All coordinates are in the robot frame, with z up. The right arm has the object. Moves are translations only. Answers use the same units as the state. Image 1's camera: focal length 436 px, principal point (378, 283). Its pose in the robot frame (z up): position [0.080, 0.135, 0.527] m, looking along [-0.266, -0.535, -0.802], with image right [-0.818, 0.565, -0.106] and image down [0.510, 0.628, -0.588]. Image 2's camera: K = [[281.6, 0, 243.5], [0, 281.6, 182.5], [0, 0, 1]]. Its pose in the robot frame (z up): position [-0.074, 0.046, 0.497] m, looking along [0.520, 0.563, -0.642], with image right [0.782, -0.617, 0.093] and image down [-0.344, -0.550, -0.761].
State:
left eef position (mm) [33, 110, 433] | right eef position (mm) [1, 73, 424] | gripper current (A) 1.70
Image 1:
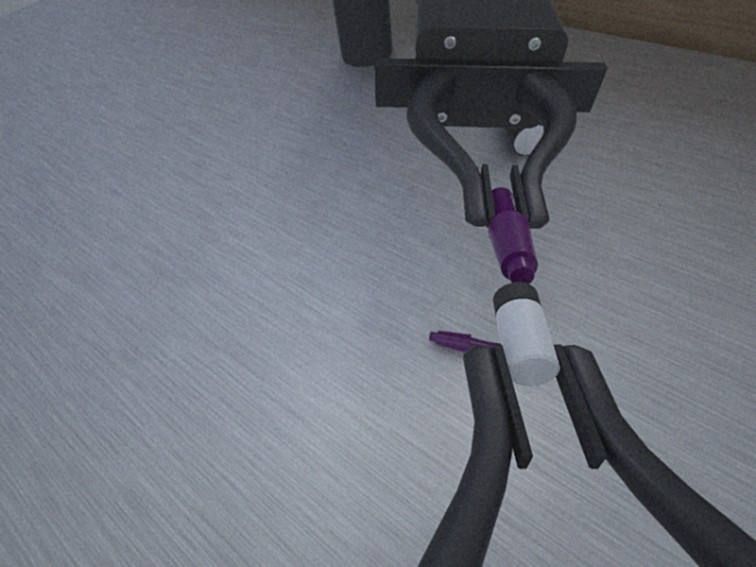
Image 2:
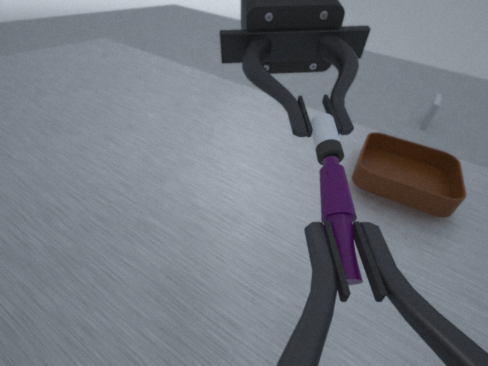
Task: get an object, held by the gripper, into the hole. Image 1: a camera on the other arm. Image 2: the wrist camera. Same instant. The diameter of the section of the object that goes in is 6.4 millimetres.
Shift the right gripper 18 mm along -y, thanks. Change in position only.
[0, -18, 0]
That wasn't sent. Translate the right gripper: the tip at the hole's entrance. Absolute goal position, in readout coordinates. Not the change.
[6, 76, 422]
